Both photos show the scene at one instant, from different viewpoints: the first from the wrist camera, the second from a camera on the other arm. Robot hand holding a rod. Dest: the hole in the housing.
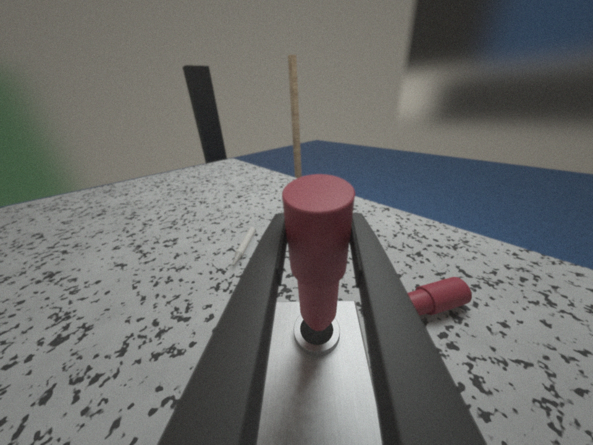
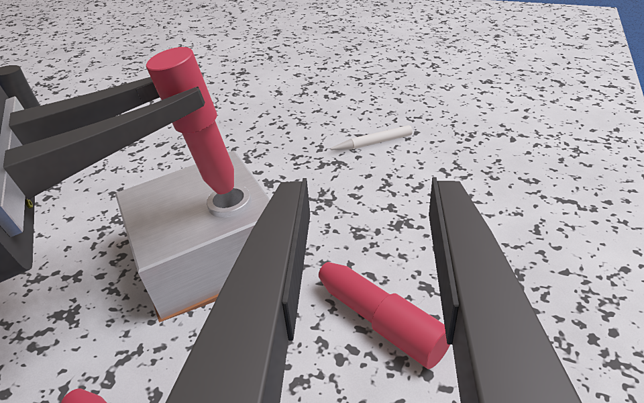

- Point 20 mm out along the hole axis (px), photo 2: [220, 172]
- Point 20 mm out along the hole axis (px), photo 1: [316, 307]
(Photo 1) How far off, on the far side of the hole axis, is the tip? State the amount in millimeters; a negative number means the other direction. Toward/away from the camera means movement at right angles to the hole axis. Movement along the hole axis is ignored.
-0.5
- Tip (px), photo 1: [318, 320]
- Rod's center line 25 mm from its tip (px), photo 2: [210, 155]
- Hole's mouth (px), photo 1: [316, 328]
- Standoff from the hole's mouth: 9.0 mm
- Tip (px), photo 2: [224, 187]
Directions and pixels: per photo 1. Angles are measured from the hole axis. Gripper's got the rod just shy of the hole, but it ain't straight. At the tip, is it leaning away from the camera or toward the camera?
Away
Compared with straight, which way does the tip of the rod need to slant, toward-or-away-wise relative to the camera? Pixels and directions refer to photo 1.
Toward the camera
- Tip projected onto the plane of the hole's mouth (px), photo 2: [227, 198]
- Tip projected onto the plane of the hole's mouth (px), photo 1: [318, 329]
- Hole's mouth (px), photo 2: [228, 197]
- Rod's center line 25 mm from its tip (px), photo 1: [318, 295]
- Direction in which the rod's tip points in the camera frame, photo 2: [0.20, 0.74, 0.64]
